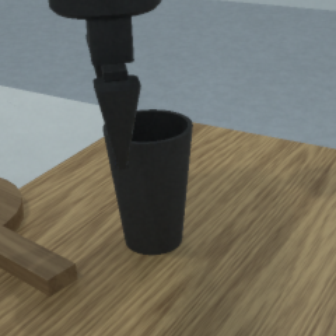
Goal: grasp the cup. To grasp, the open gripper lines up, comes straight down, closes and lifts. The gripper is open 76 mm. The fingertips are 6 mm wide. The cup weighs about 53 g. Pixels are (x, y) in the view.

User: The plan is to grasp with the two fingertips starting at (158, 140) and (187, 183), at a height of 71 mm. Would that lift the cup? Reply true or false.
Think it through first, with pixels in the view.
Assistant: Way in: a finger hits the cup at (151, 110).
Answer: false
